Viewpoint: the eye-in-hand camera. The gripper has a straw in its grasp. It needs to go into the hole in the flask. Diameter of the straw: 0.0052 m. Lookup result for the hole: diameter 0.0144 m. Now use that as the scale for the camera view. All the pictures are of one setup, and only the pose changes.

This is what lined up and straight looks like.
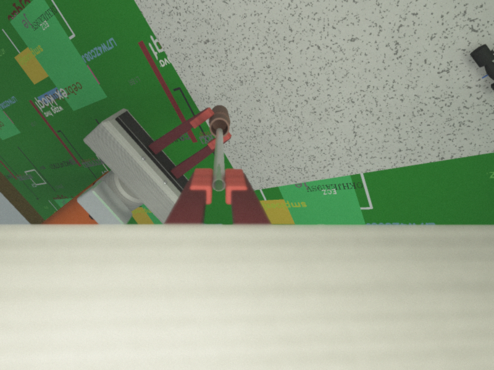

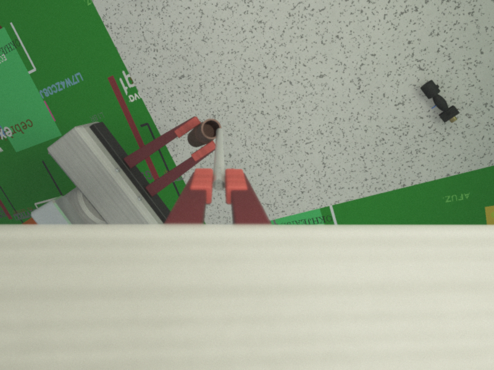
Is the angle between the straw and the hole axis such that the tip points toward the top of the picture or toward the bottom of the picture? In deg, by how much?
up, 14 degrees

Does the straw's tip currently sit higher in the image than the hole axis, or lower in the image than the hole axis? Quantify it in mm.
lower, 3.3 mm

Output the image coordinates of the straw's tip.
(219,131)

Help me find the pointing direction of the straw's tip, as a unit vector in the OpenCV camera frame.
[-0.08, -0.31, 0.95]

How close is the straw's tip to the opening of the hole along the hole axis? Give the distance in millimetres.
Unclear from nearly end-on: about 0 to 24 mm. A look from the side would settle it.

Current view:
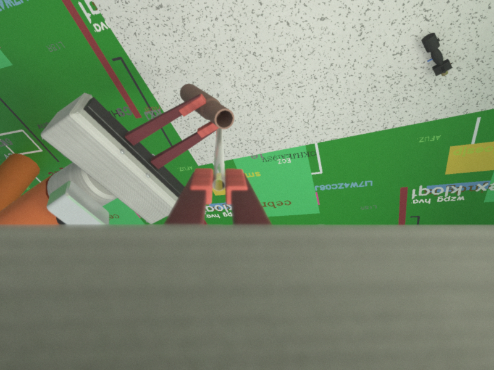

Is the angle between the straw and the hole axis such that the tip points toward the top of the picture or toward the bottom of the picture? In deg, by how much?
down, 9 degrees

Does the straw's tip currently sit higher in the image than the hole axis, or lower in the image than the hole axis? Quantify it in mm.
lower, 7.2 mm

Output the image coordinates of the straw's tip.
(219,131)

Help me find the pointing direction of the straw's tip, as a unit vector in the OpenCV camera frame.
[-0.08, -0.31, 0.95]

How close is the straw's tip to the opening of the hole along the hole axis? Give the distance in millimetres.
8.1 mm

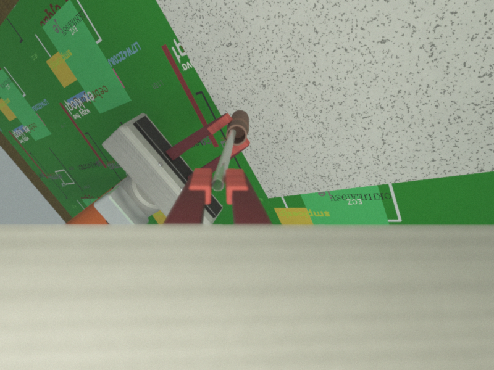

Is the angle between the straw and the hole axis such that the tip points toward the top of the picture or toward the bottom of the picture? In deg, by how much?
0 degrees

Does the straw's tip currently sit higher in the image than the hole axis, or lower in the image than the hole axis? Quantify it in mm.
higher, 2.8 mm

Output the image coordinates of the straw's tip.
(232,132)

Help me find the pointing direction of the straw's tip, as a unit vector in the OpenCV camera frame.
[0.00, -0.31, 0.95]

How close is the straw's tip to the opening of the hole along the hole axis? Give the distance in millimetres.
Unclear from nearly end-on: about 0 to 13 mm. A look from the side would settle it.

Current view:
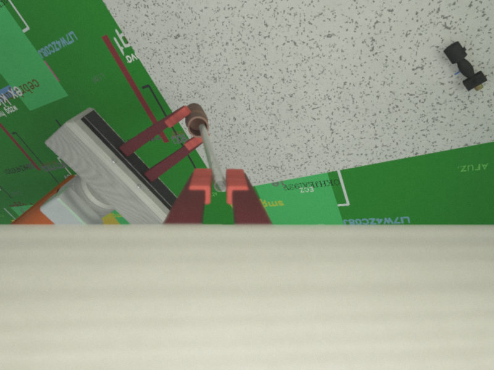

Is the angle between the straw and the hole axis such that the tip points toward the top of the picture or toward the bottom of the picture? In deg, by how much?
up, 1 degree

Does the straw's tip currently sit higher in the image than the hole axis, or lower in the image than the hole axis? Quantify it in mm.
higher, 0.6 mm

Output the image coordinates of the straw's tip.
(202,127)

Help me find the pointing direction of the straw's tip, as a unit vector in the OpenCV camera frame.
[-0.18, -0.34, 0.92]

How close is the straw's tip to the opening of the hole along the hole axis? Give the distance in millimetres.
Unclear from nearly end-on: about 0 to 14 mm. A look from the side would settle it.

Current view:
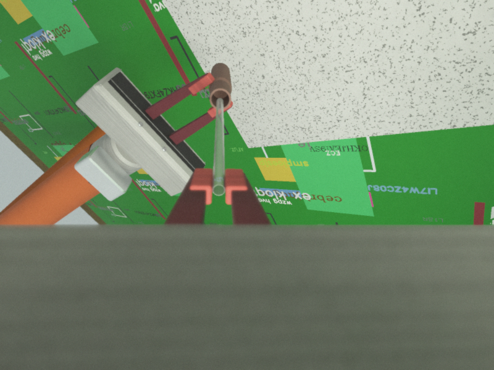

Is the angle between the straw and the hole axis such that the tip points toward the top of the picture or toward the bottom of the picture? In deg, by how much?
0 degrees

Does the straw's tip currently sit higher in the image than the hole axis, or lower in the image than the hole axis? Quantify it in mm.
higher, 0.7 mm

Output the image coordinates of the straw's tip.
(219,101)

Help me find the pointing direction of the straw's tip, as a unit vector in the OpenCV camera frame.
[-0.07, -0.49, 0.87]

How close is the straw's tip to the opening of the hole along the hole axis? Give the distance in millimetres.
Unclear from nearly end-on: about 0 to 18 mm. A look from the side would settle it.

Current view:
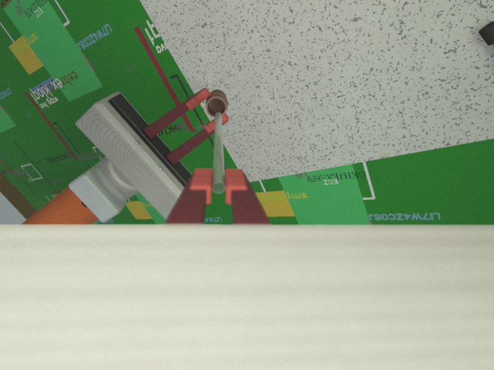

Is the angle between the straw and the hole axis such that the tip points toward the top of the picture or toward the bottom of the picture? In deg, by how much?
up, 6 degrees

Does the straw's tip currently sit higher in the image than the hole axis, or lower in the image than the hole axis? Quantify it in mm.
lower, 5.2 mm

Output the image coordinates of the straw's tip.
(218,115)

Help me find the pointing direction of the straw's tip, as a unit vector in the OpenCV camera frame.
[-0.08, -0.41, 0.91]

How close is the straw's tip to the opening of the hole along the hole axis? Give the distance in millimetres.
Unclear from nearly end-on: about 0 to 22 mm. A look from the side would settle it.

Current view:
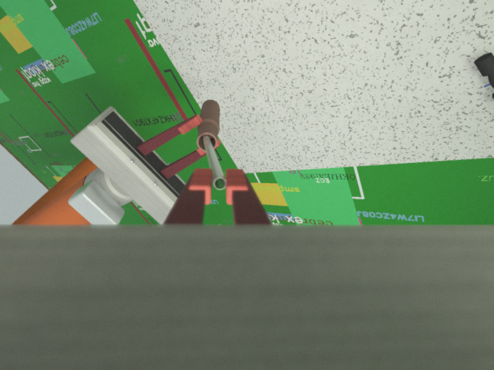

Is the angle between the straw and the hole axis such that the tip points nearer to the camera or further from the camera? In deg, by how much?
further, 12 degrees

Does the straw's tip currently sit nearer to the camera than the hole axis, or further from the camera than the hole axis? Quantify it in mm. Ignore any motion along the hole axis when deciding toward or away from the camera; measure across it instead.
nearer, 6.2 mm

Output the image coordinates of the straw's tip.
(206,139)

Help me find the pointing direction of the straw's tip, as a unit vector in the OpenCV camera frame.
[-0.16, -0.26, 0.95]

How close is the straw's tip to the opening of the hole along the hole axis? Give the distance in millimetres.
9.4 mm
